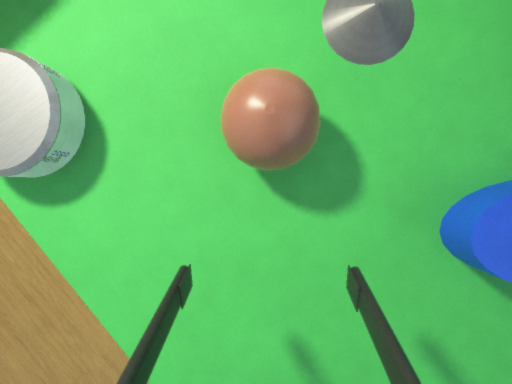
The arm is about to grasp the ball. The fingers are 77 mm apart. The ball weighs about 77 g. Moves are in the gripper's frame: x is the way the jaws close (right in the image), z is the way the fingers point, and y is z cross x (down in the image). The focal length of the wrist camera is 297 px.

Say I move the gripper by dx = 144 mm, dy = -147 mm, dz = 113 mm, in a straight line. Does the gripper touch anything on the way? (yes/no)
yes

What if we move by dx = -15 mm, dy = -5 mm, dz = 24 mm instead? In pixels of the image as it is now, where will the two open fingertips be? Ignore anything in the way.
(176, 244) and (310, 245)

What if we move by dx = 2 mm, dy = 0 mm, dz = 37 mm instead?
(209, 242) and (334, 242)
